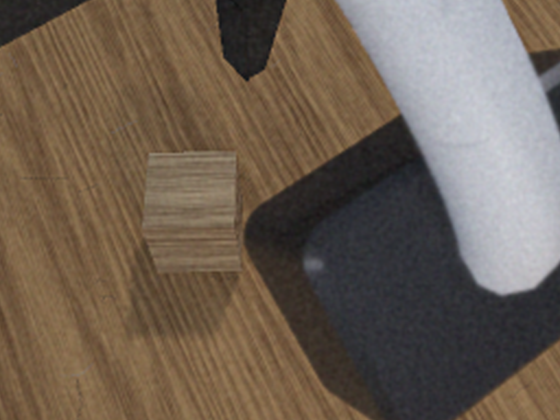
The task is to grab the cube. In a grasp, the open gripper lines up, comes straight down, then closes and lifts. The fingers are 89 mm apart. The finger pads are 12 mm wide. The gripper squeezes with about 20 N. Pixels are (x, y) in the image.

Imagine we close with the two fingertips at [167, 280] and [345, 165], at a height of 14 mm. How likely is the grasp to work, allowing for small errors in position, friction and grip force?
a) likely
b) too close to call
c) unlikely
c
